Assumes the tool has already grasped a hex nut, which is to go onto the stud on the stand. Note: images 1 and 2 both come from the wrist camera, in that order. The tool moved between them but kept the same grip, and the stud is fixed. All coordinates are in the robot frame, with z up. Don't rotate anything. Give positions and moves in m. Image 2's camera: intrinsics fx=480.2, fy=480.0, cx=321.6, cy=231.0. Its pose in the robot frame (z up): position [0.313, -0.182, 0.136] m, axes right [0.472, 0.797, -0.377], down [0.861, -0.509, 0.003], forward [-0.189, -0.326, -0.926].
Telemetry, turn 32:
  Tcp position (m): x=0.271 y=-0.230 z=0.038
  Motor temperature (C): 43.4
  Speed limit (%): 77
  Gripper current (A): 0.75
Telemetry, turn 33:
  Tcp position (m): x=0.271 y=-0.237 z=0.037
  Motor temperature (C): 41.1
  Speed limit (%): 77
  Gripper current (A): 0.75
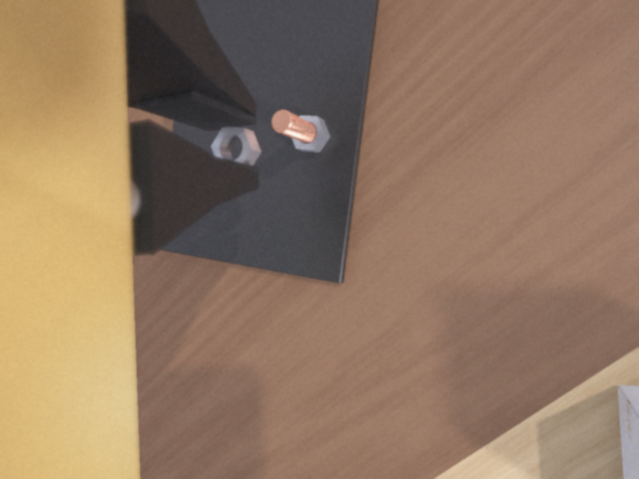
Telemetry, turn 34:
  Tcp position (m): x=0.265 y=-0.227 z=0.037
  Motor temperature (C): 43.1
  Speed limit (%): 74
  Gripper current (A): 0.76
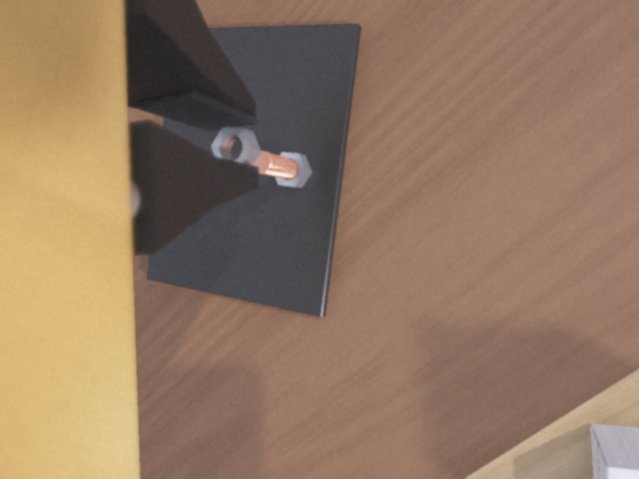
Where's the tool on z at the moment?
0.037

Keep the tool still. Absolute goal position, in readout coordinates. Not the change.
x=0.265 y=-0.227 z=0.037

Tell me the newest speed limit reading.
74%

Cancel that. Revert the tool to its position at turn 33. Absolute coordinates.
x=0.271 y=-0.237 z=0.037
